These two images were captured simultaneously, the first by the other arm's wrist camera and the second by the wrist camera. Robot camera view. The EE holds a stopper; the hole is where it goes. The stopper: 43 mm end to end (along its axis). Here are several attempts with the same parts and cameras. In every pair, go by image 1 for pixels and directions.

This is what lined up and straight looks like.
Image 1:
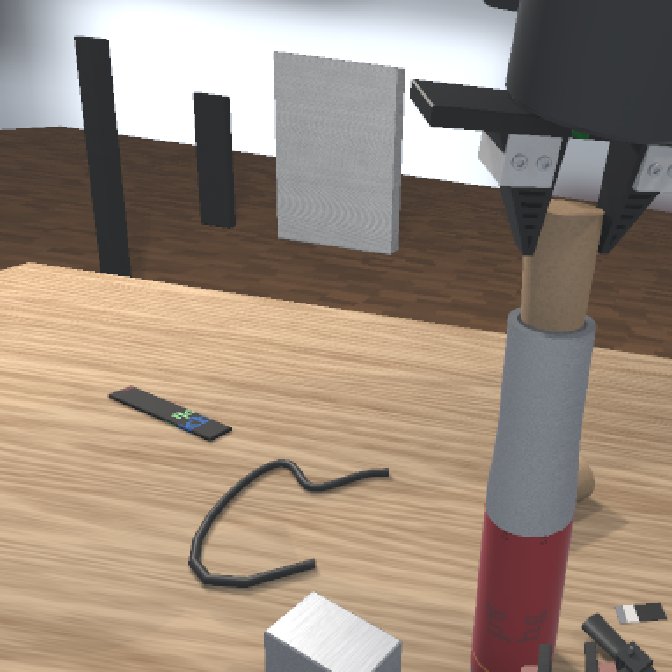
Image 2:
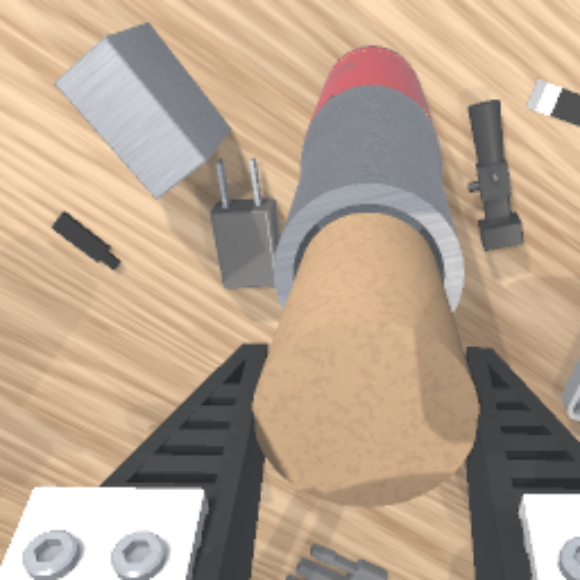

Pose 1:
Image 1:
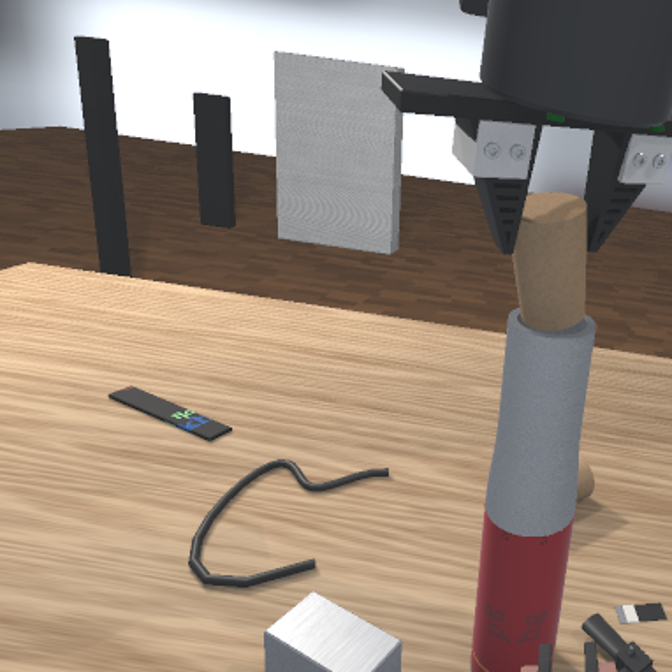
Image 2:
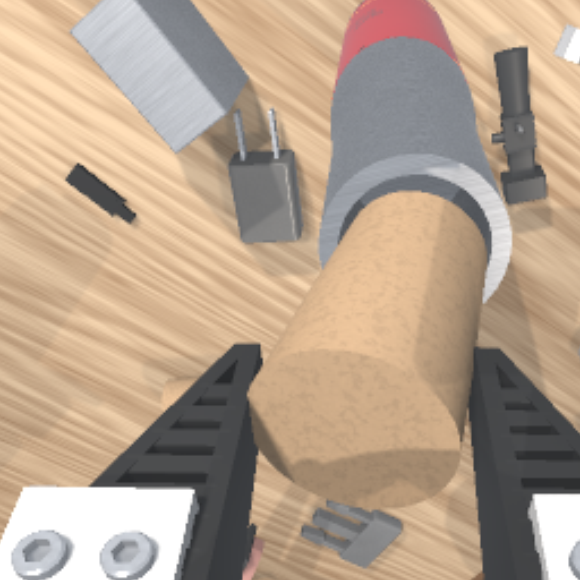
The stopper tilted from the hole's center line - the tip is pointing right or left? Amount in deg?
right, 9°

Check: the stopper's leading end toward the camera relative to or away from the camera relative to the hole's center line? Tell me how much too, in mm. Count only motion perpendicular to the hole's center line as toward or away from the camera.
away, 0.1 mm

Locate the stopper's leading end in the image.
[553, 312]

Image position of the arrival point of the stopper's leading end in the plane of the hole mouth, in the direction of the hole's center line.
[552, 320]

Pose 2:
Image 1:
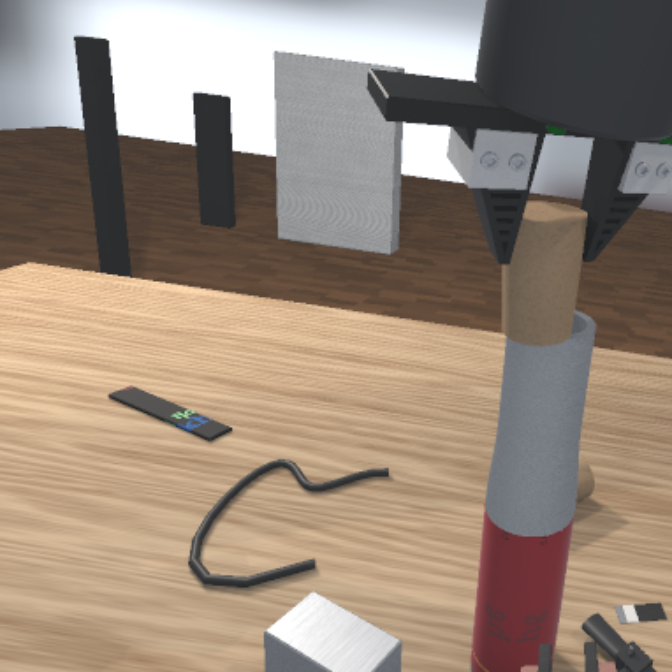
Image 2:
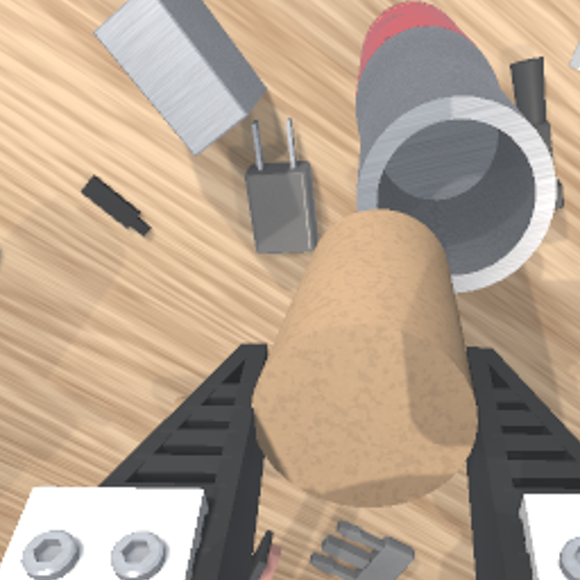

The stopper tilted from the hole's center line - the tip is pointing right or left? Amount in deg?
right, 2°

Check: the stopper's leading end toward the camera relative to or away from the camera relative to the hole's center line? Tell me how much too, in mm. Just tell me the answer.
toward, 16.9 mm

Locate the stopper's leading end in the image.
[537, 330]

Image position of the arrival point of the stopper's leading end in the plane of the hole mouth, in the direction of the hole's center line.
[536, 337]

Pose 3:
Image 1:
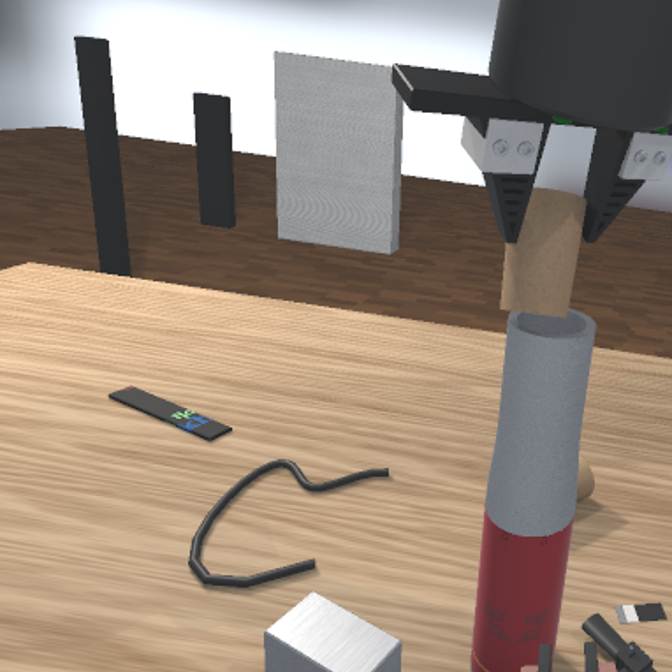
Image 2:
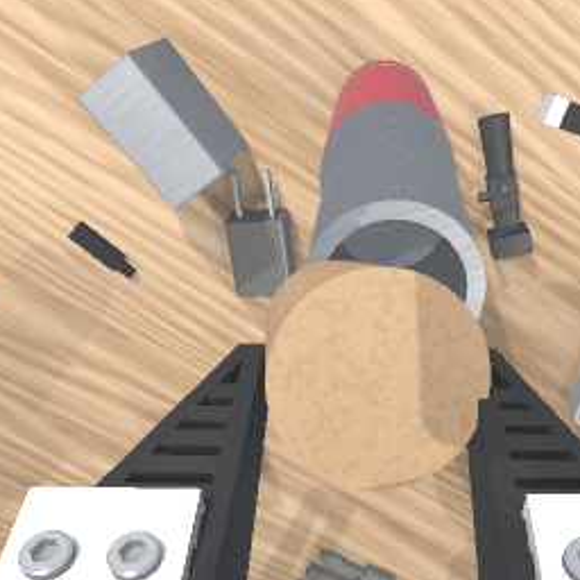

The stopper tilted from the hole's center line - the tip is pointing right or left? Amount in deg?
left, 1°

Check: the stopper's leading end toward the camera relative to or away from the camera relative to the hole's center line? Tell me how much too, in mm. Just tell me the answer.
toward, 9.5 mm

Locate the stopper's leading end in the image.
[533, 313]

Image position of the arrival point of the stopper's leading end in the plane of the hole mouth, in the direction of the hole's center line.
[531, 328]

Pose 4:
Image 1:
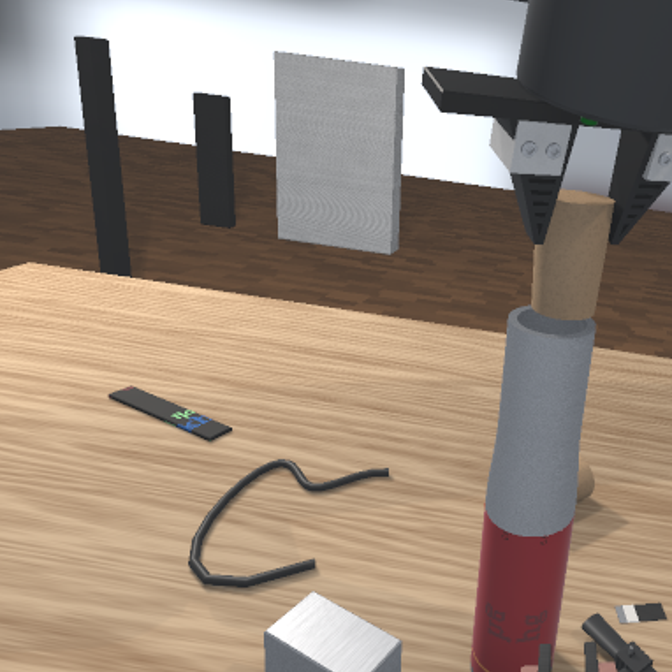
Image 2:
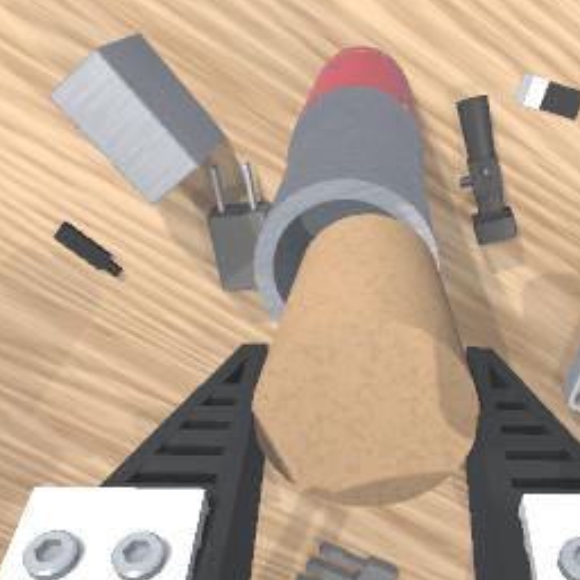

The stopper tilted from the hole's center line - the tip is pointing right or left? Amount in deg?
0°

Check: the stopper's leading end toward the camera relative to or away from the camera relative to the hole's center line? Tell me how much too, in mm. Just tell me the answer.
away, 1.9 mm

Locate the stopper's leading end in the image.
[563, 308]

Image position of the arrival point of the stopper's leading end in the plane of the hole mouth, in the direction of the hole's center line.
[561, 319]
